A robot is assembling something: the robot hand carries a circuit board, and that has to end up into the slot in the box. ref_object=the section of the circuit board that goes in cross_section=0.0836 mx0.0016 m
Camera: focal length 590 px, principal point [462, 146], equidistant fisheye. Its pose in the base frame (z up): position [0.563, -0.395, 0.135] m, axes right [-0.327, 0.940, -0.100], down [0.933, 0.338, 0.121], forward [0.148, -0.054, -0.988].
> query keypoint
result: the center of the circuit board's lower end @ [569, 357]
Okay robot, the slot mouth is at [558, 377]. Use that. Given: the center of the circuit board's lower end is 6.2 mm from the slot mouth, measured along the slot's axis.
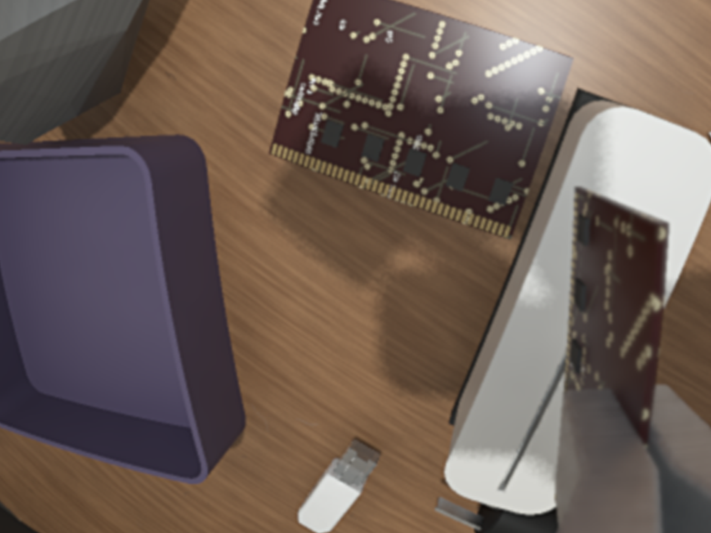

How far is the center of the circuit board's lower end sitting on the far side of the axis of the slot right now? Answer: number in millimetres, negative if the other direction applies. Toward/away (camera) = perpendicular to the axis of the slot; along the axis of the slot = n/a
-9
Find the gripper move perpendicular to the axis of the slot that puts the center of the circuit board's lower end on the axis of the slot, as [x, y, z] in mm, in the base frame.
[9.2, 1.3, 0.0]
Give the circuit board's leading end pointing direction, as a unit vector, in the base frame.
[0.13, -0.06, -0.99]
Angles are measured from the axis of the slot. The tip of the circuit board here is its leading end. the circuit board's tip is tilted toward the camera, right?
no
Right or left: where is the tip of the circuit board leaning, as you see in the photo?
left
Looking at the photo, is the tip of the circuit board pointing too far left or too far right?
It's pointing too far left.
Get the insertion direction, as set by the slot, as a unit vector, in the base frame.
[0.00, 0.00, -1.00]
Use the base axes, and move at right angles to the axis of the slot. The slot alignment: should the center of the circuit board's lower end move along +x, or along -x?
+x
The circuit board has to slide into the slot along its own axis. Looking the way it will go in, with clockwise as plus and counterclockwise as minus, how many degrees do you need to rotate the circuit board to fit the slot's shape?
+18.3°
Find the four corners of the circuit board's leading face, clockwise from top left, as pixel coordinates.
[574, 194], [580, 194], [560, 491], [554, 492]
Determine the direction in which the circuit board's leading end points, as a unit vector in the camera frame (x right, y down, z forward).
[0.00, -0.02, 1.00]
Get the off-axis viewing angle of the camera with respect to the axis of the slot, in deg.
29.5
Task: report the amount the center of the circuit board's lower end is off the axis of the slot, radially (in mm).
9
